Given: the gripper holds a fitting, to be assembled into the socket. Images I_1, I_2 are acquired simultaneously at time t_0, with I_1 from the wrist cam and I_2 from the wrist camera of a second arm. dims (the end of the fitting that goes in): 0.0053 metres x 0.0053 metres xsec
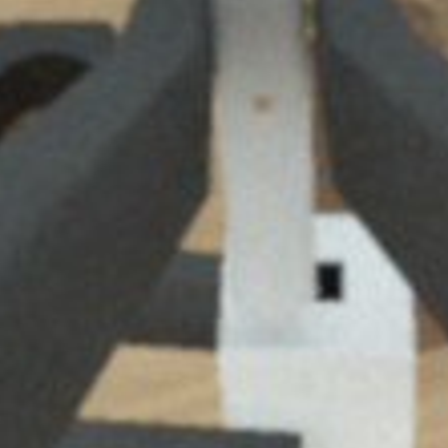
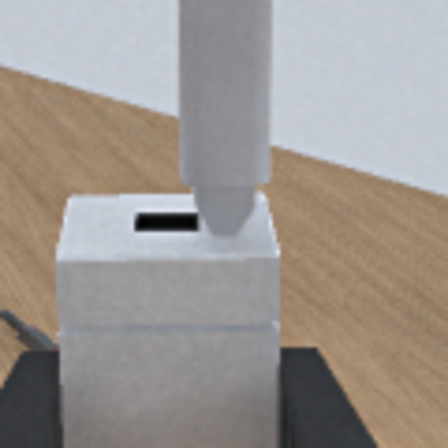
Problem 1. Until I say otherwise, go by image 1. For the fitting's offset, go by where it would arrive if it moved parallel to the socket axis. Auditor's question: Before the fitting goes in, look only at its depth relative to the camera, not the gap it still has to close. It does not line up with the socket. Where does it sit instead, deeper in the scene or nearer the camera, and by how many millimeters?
Nearer the camera, 4.9 mm
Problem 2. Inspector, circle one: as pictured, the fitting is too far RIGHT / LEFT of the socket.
Left
